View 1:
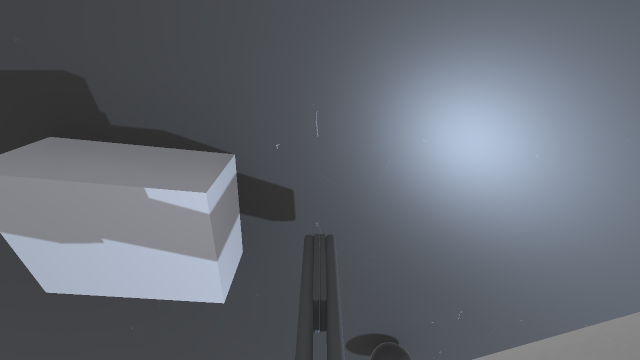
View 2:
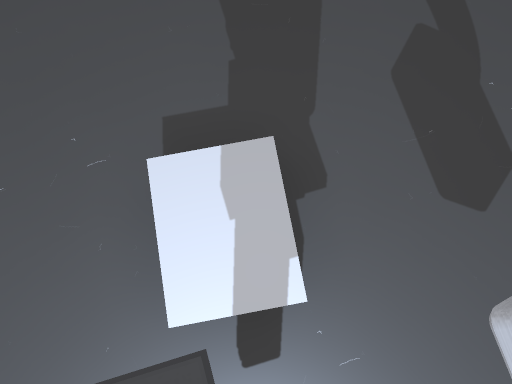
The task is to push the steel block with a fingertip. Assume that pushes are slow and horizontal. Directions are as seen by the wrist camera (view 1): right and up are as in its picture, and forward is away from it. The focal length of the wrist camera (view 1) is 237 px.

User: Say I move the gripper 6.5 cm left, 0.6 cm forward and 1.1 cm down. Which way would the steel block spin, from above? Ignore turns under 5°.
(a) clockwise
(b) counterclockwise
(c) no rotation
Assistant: a
